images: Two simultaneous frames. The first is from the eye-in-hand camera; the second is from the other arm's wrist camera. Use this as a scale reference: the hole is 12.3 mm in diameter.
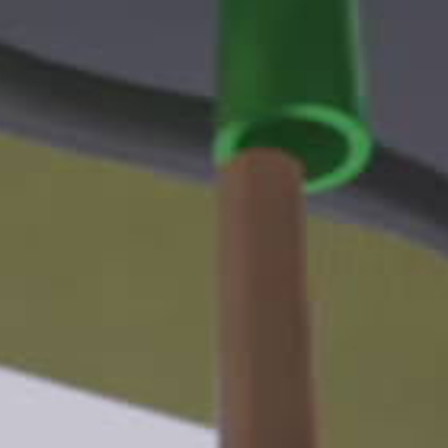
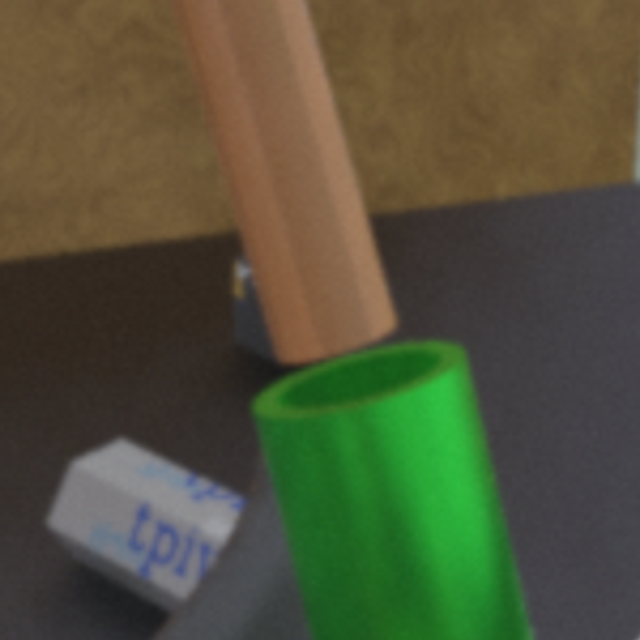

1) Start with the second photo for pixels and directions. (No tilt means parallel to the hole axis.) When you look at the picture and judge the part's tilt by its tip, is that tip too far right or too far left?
The tip is too far right.
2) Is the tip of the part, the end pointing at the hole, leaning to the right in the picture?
Yes
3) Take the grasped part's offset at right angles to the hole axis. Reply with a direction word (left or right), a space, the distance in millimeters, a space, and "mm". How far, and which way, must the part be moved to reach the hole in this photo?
right 1 mm
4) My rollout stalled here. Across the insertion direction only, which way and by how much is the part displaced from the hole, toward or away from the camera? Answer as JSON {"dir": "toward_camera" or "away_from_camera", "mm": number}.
{"dir": "toward_camera", "mm": 4}
